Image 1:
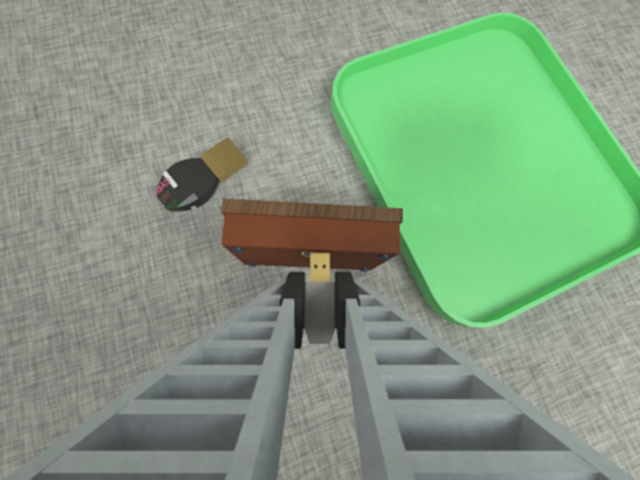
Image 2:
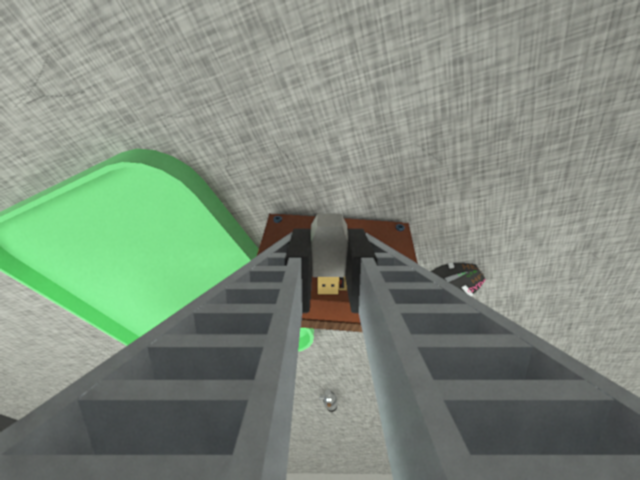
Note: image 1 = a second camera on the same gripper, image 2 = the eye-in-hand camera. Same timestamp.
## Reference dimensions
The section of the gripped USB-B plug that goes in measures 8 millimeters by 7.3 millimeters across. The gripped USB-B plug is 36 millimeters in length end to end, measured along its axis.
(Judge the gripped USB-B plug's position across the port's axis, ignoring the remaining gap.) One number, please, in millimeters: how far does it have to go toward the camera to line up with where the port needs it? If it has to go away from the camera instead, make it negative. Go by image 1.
-4.1 mm
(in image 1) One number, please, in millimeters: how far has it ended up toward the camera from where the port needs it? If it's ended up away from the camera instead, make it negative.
+4.1 mm
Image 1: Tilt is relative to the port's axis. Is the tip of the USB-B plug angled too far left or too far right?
Too far left
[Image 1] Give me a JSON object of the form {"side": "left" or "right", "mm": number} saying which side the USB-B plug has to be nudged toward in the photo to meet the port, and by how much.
{"side": "left", "mm": 2.8}
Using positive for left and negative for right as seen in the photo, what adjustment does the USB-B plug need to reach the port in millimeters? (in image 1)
+2.8 mm
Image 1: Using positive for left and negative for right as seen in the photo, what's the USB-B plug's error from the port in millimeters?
-2.8 mm
